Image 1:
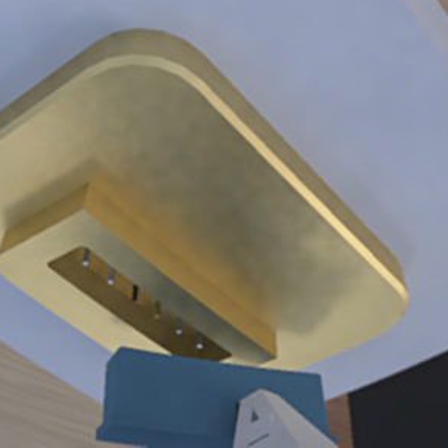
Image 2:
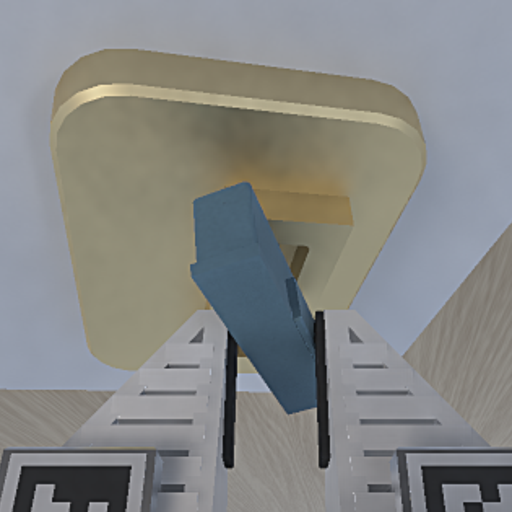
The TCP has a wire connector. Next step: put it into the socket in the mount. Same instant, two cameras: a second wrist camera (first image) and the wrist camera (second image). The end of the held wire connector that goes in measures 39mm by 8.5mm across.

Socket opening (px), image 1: (145, 315)
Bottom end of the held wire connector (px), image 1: (216, 371)
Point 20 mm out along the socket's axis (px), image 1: (133, 415)
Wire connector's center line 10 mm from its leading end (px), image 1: (218, 421)
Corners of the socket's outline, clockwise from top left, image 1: (44, 264), (83, 244), (234, 355), (196, 370)
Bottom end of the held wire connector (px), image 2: (265, 276)
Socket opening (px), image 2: (263, 309)
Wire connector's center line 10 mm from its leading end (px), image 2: (272, 325)
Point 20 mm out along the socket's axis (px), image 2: (270, 405)
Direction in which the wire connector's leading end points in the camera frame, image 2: [-0.12, -0.83, 0.54]
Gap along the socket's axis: 0.004 m
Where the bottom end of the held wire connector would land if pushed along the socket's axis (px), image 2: (263, 255)
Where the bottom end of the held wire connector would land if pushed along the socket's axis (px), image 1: (217, 351)
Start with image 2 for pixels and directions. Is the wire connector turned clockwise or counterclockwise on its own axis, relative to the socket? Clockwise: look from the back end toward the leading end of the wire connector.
Counterclockwise
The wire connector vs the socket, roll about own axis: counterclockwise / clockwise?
Counterclockwise
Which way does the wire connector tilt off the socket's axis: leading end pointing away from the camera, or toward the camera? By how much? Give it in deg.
Away, 6°
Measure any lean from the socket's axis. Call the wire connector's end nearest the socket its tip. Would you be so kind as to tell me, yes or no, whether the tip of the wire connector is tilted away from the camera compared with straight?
Yes
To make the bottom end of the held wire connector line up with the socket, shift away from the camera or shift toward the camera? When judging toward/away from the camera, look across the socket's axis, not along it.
Away
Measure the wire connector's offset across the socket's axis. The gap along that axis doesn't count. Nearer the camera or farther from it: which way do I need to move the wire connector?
Farther from it.
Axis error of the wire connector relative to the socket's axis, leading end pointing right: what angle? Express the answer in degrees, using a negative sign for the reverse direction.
-2
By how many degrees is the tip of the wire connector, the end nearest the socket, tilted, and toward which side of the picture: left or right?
2° to the left
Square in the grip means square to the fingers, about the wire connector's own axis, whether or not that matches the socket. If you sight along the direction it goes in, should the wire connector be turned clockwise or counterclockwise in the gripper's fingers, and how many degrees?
Clockwise, 18 degrees
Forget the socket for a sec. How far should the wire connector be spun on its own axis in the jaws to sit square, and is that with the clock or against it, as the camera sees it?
18 degrees with the clock
